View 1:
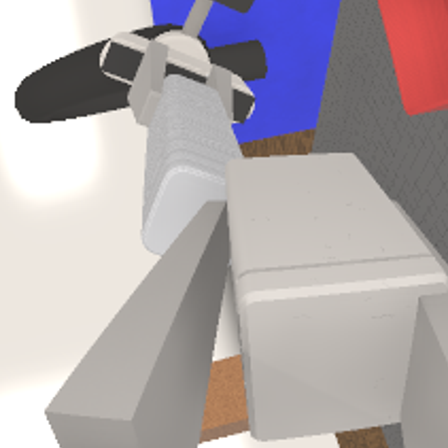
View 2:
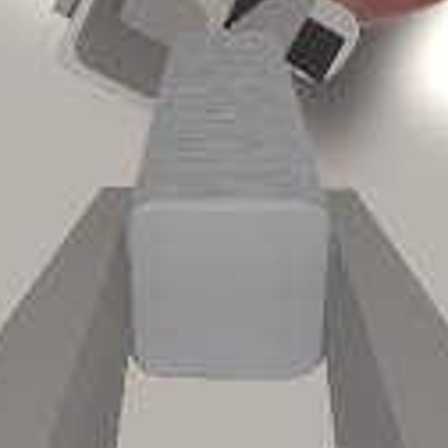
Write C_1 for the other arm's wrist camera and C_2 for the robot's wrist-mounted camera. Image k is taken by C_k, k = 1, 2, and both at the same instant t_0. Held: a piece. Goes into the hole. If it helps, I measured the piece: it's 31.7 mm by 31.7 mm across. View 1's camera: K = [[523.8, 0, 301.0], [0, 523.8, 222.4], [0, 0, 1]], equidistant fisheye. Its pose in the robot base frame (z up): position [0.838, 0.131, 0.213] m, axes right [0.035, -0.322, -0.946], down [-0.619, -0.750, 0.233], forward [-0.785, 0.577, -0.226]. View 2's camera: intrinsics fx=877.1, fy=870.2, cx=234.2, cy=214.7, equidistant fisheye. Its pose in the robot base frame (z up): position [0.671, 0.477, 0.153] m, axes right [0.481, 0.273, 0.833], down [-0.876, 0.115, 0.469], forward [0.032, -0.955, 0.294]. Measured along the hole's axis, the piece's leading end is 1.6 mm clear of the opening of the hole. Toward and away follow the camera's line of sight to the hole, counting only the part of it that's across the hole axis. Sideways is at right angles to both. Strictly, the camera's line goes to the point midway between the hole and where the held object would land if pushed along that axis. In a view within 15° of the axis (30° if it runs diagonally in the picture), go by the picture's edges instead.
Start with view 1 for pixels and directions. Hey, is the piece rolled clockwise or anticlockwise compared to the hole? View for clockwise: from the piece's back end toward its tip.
anticlockwise

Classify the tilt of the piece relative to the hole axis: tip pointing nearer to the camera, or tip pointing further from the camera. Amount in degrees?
further, 4°

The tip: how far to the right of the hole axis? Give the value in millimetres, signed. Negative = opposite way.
-28.5

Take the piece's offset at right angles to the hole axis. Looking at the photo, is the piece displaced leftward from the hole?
Yes

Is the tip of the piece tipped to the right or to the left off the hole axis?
right

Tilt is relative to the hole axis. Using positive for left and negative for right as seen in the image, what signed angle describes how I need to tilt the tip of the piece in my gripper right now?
4°

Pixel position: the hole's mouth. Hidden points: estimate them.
(292, 215)

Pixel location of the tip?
(200, 223)

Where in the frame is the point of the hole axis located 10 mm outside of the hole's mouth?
(287, 202)

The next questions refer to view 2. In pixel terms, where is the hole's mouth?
(140, 34)

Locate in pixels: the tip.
(225, 83)

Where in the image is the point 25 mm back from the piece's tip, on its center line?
(226, 108)

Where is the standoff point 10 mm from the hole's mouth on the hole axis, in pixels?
(133, 42)

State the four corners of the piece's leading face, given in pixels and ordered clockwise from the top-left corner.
(174, 34), (278, 35), (275, 132), (175, 131)

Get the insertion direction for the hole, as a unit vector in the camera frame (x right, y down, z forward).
[0.08, -0.41, 0.91]

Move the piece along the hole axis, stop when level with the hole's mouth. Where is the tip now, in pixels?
(226, 82)

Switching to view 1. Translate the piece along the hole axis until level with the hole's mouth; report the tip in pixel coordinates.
(200, 225)

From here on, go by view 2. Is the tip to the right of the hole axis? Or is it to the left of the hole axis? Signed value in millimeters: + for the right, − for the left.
+28.5

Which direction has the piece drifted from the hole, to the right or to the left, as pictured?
It has drifted to the right.
